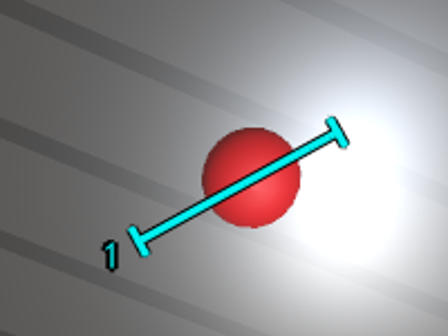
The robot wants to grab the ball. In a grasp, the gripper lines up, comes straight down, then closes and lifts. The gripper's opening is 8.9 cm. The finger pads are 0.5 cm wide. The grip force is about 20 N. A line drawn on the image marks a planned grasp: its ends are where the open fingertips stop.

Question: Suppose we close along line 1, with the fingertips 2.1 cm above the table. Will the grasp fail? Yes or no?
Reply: No
